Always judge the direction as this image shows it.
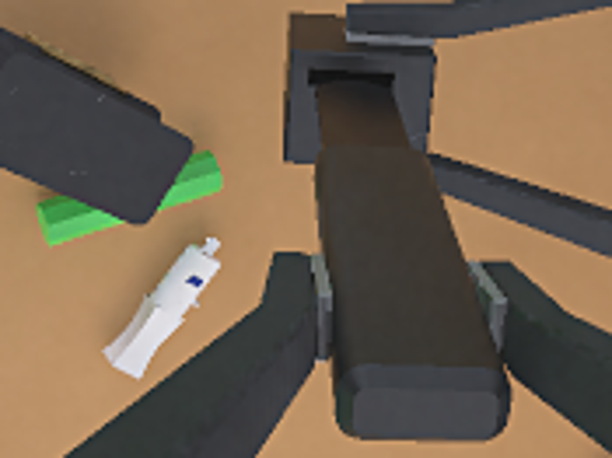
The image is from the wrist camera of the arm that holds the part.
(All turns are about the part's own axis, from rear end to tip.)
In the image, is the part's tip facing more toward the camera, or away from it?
Away
